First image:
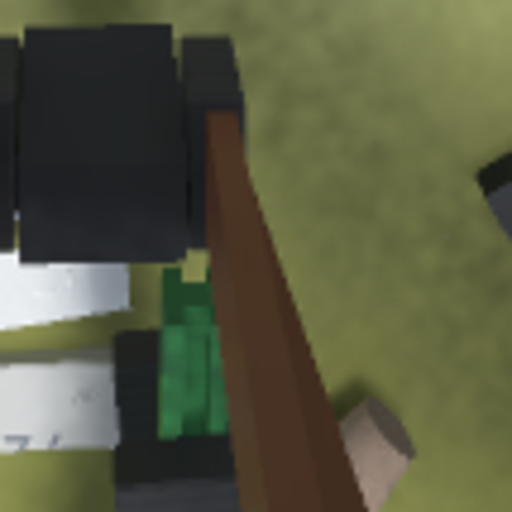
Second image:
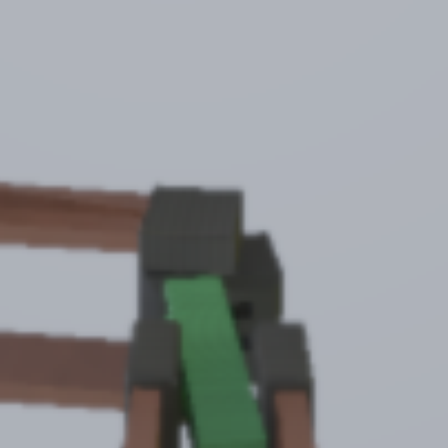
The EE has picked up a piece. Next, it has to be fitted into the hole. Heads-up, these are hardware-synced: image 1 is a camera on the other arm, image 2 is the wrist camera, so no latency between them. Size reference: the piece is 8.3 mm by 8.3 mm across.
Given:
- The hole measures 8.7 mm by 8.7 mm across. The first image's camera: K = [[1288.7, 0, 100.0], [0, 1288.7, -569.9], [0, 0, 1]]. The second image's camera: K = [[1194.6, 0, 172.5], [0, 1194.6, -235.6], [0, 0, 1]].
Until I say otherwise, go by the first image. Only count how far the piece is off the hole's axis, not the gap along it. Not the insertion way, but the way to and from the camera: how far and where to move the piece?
6.3 mm farther from the camera

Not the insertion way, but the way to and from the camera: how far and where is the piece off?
6.3 mm too close to the camera

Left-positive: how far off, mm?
-11.1 mm
